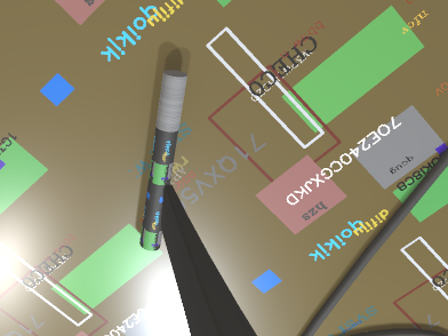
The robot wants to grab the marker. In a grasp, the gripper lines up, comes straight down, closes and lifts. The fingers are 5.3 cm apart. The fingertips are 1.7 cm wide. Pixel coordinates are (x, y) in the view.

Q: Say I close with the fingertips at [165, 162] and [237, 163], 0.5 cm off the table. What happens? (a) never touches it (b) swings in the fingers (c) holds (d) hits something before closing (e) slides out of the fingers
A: d
